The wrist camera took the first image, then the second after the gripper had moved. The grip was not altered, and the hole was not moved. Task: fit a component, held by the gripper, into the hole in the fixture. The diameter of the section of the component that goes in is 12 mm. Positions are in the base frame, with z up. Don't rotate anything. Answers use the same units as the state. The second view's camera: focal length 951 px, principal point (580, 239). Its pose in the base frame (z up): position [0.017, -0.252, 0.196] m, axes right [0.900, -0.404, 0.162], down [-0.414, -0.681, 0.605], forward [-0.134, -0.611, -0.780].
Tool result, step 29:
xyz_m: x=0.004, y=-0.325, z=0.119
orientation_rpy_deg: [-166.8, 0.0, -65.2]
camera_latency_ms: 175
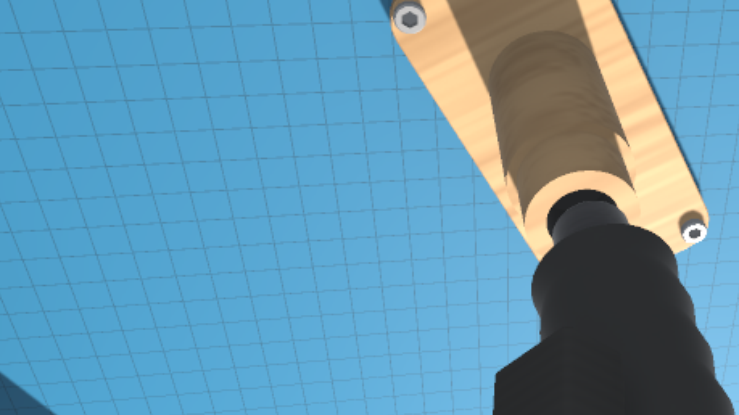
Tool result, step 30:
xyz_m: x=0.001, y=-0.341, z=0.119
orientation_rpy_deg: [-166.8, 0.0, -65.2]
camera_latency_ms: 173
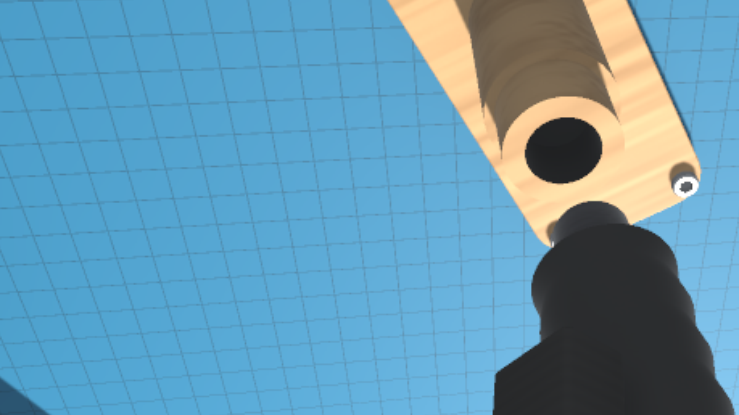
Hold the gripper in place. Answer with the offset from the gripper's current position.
x=0.000, y=0.000, z=0.000
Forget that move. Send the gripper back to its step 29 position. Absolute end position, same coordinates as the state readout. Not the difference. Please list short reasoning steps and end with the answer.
Now at x=0.001, y=-0.341, z=0.119
Move by x=0.003, y=0.016, z=0.000
x: 0.001 + 0.003 = 0.004
y: -0.341 + 0.016 = -0.325
z: 0.119 + 0.000 = 0.119
Answer: x=0.004, y=-0.325, z=0.119
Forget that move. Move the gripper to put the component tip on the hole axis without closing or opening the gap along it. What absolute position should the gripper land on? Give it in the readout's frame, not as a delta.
x=0.000, y=-0.341, z=0.119
